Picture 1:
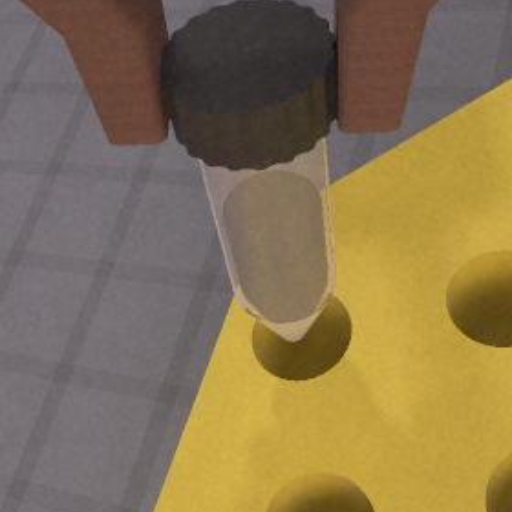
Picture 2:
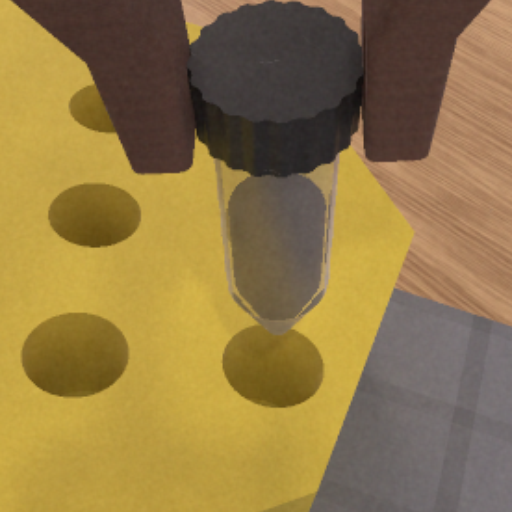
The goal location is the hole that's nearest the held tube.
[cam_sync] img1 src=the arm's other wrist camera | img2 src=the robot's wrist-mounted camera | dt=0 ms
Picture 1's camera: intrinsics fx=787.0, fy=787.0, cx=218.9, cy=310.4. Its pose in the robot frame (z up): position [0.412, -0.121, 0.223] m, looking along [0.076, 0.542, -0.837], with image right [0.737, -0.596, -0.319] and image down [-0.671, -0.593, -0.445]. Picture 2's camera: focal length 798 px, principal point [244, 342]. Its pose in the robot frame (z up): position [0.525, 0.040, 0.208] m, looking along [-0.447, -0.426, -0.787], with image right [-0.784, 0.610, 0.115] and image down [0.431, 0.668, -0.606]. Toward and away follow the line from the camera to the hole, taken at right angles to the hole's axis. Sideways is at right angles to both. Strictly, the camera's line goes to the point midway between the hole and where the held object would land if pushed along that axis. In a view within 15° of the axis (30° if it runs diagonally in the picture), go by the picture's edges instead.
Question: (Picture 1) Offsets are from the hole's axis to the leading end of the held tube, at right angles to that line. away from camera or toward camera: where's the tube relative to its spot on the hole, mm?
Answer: toward camera, 4 mm

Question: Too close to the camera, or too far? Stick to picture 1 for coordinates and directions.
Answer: Too close.
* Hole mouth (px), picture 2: [273, 364]
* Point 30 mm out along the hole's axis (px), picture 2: [293, 279]
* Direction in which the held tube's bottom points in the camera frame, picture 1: [0.17, 0.57, 0.80]
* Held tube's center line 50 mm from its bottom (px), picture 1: [266, 175]
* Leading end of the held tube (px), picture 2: [277, 325]
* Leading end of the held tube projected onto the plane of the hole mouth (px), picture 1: [302, 348]
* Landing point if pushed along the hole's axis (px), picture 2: [272, 350]

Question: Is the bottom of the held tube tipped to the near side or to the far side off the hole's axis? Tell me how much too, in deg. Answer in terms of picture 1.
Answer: Near side, 3°

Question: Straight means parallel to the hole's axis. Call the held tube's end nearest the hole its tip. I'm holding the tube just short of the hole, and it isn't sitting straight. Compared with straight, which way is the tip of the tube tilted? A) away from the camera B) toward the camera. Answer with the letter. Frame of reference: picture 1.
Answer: B
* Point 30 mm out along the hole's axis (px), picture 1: [267, 272]
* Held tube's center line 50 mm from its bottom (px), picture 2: [276, 177]
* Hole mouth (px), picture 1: [300, 333]
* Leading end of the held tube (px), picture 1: [293, 331]

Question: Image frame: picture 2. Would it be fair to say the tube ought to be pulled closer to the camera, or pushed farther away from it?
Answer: pulled

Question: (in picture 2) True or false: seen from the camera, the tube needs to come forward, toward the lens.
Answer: True
